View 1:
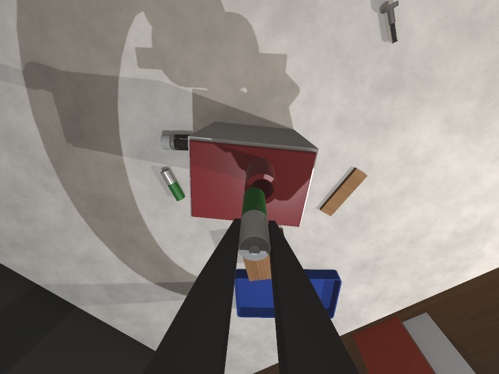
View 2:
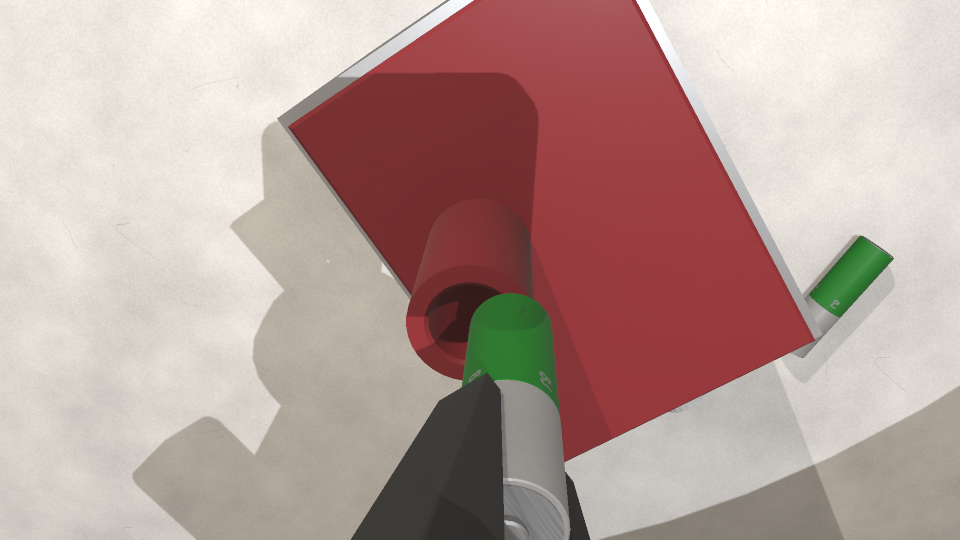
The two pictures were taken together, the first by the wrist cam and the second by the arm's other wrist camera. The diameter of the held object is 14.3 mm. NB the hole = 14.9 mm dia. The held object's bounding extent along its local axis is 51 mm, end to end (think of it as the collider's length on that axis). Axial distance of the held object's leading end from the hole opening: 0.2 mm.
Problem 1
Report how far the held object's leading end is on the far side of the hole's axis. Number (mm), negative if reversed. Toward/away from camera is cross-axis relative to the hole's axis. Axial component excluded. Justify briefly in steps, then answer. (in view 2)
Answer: View 2: tip at [510, 329], hole at [470, 325]
View 1: tip at [254, 196], hole at [261, 189]
Let g be the gap along the axis, d the offset away from view 2's camera, and s the offset to the right in view 2
s ≈ 7.0 mm
In view 2 it looks 0.0 mm out along the axis: 0.46 g + 0.89 d - 0.05 s = 0.0
In view 1 it looks 4.3 mm out along the axis: 0.43 g - 0.64 d + 0.64 s = 4.3
Solving: g = 0.1 mm, d = 0.3 mm
Final answer: 0.3
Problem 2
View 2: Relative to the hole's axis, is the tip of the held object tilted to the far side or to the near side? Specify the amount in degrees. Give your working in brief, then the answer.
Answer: If it were straight, the held object would be seen about 27° from end-on
It's seen about 27° from end-on
Its back end leans 27 - 27 = 0°
Final answer: 0°
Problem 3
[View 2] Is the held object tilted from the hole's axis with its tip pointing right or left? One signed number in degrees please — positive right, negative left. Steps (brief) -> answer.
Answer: Tip at [510, 329]
30 mm back along its center line: [508, 429]
If it were straight, that would be at [510, 431]
The difference has a component of 1.8 px left
At about 7.32 px/mm, that's 1.8 / 7.32 = 0.2 mm
Its back end leans asin(0.2 / 30) = 0° that way
Final answer: 0
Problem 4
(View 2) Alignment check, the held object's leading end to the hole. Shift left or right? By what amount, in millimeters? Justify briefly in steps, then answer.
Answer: Tip at [510, 329], hole at [470, 325]
Gap along the axis ≈ 0.2 mm
Pushed straight in, it lands at [510, 329]
Its miss has a component of 40.3 px right
Scale that way ≈ 5.77 px/mm
Offset = 40.3 / 5.77 = 7.0 mm
Final answer: Left, 7.0 mm
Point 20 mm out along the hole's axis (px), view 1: [262, 204]
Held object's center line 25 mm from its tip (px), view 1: [254, 217]
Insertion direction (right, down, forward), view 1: [0.04, -0.39, 0.92]
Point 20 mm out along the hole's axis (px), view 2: [463, 386]
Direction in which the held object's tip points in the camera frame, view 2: [0.04, -0.39, 0.92]
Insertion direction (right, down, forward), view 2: [0.04, -0.39, 0.92]
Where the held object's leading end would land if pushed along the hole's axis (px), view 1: [254, 196]
